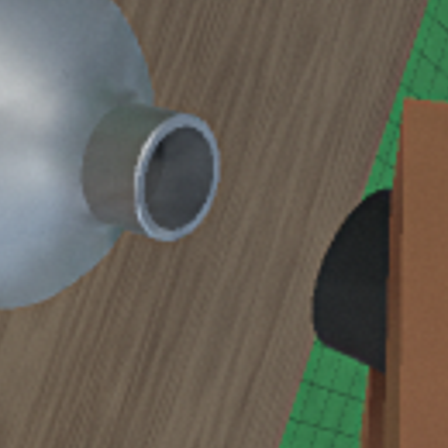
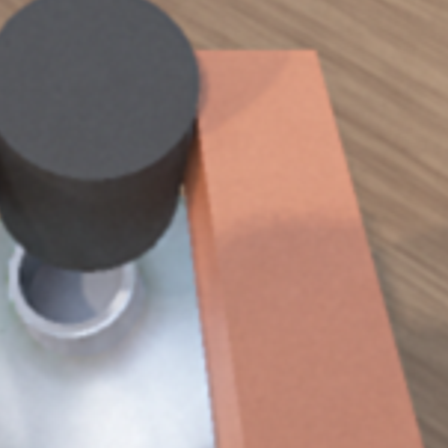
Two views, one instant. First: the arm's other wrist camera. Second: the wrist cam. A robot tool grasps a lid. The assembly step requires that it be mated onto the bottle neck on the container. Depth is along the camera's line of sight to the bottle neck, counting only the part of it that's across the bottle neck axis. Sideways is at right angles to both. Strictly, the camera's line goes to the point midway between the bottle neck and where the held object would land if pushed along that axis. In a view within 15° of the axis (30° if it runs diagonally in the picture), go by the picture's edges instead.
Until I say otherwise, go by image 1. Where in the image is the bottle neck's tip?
(179, 178)

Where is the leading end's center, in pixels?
(360, 267)

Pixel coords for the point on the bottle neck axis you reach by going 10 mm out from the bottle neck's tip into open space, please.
(240, 194)

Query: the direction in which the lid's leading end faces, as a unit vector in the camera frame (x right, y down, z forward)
[-0.84, -0.38, 0.38]

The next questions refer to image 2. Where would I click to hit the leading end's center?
(86, 184)

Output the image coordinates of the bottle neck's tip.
(70, 273)

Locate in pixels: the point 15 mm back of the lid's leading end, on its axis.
(89, 128)

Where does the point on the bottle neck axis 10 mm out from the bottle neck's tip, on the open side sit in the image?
(57, 246)

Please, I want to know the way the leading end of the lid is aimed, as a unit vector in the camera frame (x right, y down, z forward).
[0.00, 0.41, 0.91]

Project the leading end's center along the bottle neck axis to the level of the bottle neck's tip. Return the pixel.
(118, 266)

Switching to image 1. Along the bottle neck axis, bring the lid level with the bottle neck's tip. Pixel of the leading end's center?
(187, 220)

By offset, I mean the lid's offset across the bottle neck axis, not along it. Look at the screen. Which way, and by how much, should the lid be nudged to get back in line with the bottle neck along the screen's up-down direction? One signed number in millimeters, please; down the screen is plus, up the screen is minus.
-5 mm

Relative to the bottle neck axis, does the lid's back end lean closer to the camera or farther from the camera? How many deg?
5° farther

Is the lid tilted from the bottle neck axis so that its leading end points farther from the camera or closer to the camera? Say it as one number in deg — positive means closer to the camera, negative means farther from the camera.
5

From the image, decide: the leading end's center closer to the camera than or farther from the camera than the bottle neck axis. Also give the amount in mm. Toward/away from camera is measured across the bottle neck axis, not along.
4 mm farther

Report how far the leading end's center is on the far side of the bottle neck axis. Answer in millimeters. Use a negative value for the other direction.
4
